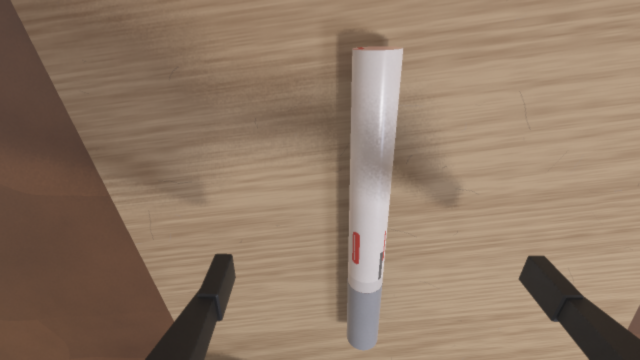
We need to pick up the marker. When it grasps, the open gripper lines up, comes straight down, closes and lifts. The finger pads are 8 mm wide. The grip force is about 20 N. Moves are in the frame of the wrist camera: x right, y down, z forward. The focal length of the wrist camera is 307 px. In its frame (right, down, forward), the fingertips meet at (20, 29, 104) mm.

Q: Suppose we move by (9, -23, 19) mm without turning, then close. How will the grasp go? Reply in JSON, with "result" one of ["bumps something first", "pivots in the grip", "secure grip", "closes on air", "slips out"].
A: {"result": "secure grip"}

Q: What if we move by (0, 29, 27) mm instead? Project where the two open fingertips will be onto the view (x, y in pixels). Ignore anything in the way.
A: (252, 316) and (481, 316)

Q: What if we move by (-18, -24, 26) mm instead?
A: (208, 190) and (438, 192)

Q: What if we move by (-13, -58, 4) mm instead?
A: (199, 98) and (477, 102)
